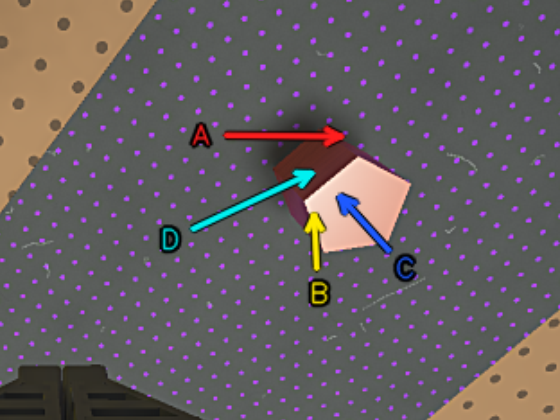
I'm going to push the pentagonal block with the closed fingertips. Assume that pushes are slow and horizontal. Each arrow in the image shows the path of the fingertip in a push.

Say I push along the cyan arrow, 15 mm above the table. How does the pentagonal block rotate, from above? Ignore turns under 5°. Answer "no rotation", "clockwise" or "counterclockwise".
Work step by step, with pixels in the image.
The push goes from (193, 228) to (311, 173).
In the image, it goes mostly right.
The center of mass is at (336, 190). Projected to the push's height, it's at (332, 186).
The push's line passes above the center of mass.
Pushing right, above the center of mass, turns it clockwise.
Answer: clockwise
